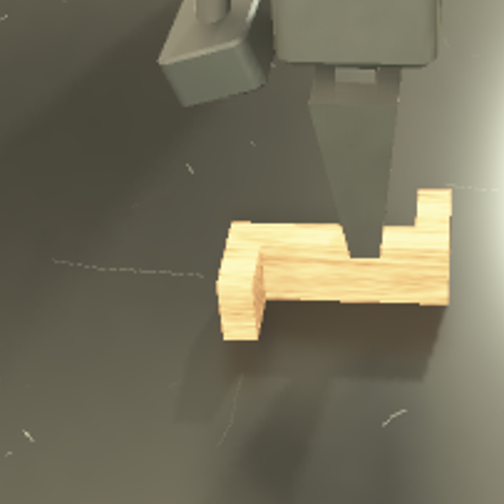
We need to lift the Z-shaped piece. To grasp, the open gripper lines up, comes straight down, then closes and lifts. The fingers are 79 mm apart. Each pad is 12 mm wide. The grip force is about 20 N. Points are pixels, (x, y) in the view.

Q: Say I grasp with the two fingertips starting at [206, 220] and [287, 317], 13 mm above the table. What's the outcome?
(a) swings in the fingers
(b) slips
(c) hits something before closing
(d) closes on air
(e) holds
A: e
